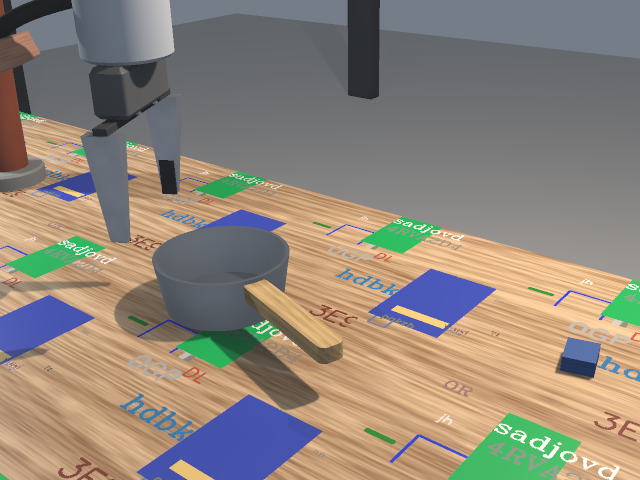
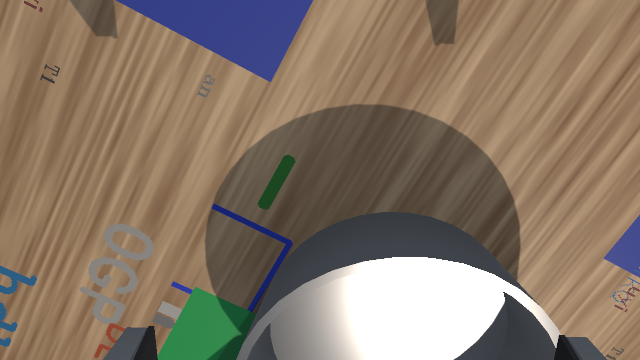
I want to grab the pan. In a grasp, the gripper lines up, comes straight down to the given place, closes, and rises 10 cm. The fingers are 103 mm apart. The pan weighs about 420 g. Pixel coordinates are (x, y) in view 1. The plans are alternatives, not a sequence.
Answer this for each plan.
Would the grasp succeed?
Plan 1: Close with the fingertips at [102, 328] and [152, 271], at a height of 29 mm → No
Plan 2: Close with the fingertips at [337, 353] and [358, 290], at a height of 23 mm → No
